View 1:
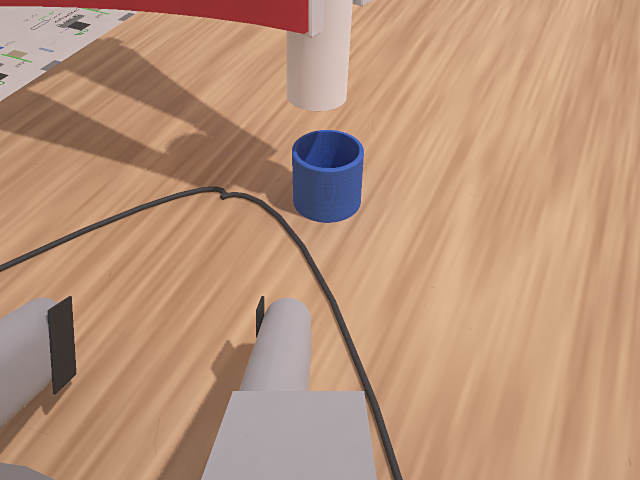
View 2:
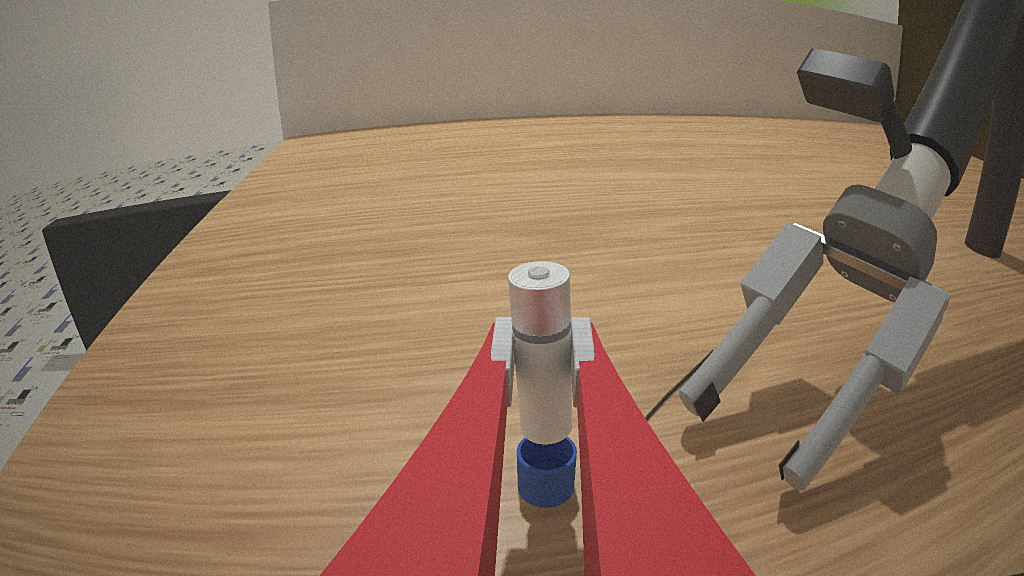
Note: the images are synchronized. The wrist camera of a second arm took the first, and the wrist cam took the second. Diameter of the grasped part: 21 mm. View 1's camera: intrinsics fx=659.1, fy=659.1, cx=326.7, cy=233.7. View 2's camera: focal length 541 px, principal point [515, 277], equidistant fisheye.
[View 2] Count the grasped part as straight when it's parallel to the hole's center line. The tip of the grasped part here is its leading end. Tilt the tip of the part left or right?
Left

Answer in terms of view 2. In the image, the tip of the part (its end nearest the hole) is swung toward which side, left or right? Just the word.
right

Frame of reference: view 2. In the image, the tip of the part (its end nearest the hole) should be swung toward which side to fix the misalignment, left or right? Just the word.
left

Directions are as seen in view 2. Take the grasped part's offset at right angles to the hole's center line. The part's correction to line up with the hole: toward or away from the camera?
Away
